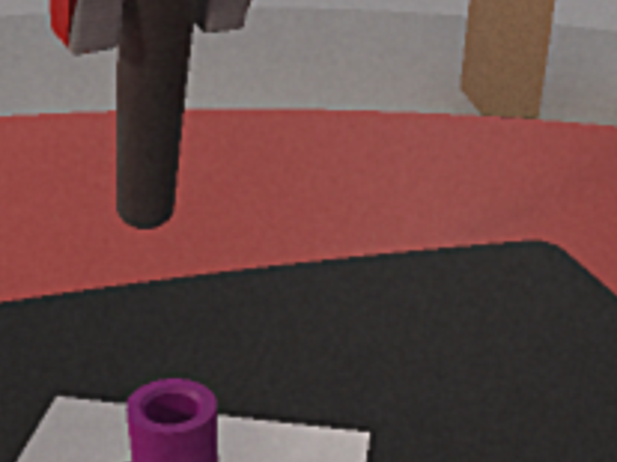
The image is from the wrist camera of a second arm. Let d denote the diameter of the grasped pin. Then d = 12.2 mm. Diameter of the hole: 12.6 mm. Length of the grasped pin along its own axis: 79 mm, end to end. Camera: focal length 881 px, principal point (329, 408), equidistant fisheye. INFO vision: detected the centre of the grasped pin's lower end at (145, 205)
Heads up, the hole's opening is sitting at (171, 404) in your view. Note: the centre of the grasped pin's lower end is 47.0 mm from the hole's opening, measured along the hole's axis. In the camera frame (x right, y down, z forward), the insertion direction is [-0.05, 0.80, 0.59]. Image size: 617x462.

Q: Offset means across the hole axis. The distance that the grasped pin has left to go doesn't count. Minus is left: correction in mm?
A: 2.9 mm

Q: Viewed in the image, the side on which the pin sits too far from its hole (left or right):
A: Left

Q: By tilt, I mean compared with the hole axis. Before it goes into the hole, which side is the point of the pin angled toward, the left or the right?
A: It's angled toward the left.

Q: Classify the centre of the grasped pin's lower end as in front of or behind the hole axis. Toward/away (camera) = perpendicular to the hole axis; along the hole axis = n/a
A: Behind

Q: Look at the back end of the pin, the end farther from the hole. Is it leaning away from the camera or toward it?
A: Toward it

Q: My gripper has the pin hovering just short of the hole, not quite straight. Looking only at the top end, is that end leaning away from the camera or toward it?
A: Toward the camera.

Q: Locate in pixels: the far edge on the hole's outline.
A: (169, 389)

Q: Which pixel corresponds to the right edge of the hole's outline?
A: (198, 402)

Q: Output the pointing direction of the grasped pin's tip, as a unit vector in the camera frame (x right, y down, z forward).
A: [-0.20, 0.39, 0.90]

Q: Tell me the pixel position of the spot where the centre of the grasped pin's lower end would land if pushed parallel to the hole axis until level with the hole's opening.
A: (157, 392)

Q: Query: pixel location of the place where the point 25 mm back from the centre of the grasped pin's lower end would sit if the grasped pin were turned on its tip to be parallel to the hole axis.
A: (140, 88)

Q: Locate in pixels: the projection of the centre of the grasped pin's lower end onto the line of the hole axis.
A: (160, 215)
